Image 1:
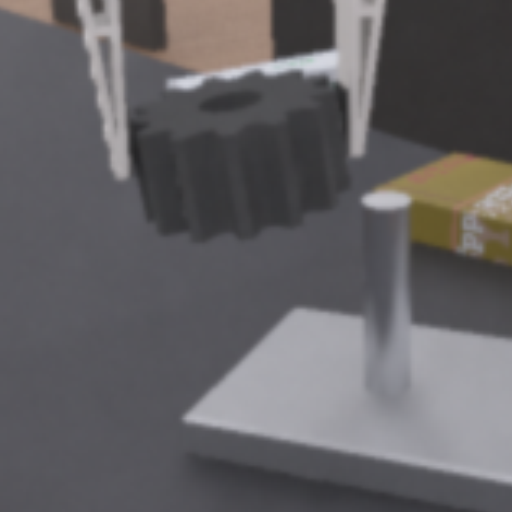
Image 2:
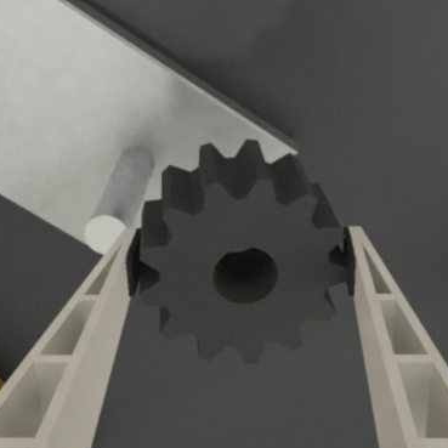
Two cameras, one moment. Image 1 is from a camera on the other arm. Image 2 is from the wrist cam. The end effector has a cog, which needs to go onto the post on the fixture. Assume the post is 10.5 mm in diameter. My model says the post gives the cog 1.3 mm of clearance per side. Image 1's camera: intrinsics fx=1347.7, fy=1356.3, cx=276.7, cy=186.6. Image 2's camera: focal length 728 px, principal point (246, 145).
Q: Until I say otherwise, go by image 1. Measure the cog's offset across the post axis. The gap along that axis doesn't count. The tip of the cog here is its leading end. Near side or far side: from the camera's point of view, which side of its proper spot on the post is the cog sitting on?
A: Near side

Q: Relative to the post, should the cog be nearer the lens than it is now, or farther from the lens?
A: Farther

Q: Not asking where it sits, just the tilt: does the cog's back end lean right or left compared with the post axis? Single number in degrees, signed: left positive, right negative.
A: +7.5
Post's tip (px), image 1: (386, 200)
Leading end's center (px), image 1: (248, 199)
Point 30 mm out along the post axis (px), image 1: (385, 62)
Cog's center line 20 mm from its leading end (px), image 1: (231, 107)
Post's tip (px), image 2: (106, 235)
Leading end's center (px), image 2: (235, 226)
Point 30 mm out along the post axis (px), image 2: (75, 308)
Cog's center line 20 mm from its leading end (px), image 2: (244, 272)
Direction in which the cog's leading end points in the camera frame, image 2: [-0.11, -0.36, 0.93]
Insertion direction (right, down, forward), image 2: [0.03, -0.37, 0.93]
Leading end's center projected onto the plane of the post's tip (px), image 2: (236, 216)
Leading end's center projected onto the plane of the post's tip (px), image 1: (249, 221)

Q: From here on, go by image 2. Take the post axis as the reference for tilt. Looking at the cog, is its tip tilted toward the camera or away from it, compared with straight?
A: away

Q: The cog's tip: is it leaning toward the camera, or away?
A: away

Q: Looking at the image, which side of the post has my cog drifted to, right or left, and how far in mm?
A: Right, 28 mm

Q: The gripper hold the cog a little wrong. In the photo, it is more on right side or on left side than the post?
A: Right side
